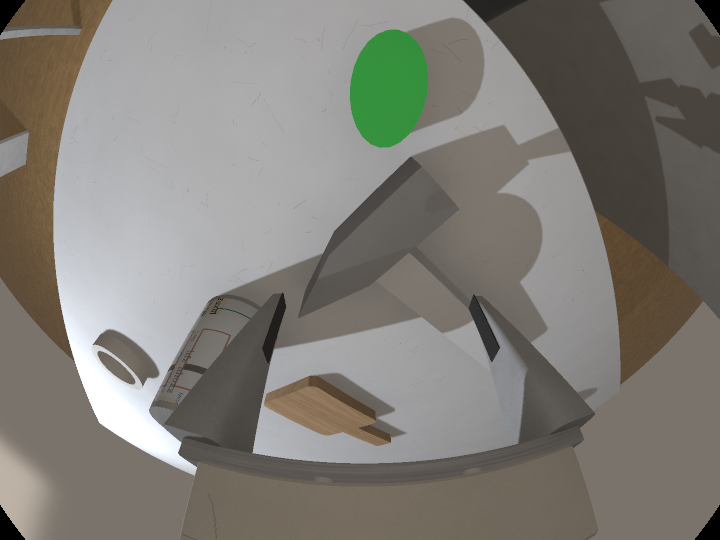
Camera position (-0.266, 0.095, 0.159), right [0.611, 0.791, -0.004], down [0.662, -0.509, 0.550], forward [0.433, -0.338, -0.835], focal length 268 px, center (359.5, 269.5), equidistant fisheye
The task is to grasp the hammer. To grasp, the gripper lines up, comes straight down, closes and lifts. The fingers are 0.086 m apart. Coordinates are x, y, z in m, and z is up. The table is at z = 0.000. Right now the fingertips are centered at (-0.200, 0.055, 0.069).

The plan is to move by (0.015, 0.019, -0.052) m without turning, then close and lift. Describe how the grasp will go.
A finger hits the hammer on the way in.
